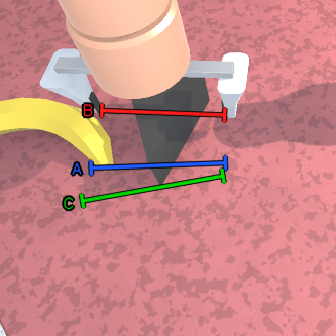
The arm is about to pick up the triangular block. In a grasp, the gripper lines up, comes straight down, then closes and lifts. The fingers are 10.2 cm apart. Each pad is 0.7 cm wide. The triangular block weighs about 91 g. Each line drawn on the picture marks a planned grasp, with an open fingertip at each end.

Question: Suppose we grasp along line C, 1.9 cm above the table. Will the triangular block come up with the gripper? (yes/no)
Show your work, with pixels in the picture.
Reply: Open fingertips: [82, 200] and [222, 175]
Way in: clear.
Between the pads: nothing. They close 0.7 cm to the side of it.
Answer: no
